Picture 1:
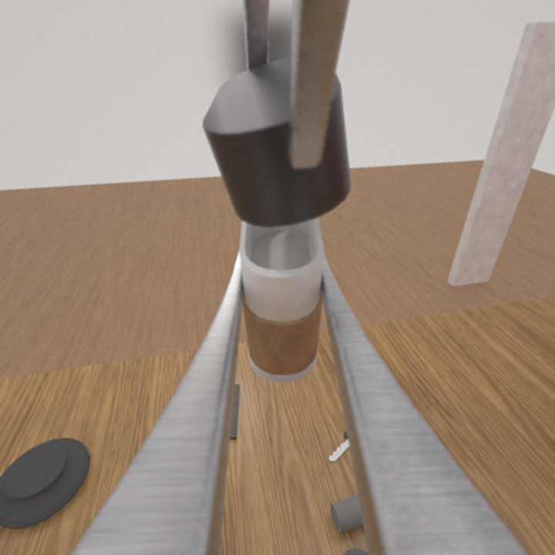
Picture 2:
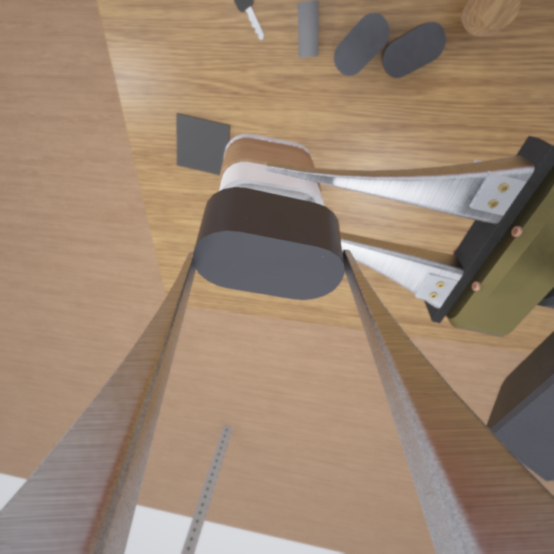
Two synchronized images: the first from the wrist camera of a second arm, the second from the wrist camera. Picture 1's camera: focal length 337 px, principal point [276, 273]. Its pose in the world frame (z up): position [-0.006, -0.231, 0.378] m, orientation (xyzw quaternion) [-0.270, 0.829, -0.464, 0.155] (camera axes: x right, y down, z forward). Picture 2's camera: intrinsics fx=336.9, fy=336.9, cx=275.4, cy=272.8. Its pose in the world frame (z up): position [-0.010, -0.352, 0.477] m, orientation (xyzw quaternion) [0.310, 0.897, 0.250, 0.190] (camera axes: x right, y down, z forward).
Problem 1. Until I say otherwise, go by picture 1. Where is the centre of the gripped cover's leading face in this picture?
[290, 171]
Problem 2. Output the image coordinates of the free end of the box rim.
[280, 224]
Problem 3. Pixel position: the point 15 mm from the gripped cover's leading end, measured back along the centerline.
[279, 123]
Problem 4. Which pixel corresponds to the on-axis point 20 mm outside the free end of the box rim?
[279, 172]
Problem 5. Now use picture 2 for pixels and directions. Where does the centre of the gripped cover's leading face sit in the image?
[272, 225]
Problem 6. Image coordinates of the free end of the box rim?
[271, 210]
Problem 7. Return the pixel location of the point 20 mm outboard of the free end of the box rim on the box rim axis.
[272, 233]
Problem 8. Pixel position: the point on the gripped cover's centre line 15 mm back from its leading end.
[270, 251]
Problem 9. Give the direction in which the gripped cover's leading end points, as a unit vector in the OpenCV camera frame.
[0.04, -0.77, 0.63]
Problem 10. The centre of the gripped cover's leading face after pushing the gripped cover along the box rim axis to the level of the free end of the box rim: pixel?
[270, 204]
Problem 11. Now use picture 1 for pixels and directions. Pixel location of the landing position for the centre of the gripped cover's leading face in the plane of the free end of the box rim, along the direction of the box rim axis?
[290, 223]
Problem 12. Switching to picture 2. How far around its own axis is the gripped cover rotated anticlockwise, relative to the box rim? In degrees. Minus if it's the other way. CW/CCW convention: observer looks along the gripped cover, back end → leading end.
-2
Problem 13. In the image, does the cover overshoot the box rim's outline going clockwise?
Yes.
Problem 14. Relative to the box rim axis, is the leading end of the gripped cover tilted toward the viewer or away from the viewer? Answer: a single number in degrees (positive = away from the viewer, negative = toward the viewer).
-12
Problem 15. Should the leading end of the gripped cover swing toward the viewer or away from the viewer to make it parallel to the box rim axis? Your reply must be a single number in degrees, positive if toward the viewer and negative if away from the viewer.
-12
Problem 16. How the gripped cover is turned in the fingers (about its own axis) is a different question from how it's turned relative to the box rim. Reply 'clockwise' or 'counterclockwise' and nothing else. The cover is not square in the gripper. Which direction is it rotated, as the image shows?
clockwise
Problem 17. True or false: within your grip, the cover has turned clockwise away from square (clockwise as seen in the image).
True
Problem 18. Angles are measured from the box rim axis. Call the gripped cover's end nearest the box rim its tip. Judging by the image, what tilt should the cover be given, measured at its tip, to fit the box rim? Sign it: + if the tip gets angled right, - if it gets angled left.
-5°
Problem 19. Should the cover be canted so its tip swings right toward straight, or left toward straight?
Left
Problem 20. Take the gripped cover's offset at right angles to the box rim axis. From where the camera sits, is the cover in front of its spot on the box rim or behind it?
in front
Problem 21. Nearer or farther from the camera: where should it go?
farther
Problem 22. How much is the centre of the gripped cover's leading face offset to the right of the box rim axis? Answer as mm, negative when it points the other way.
0
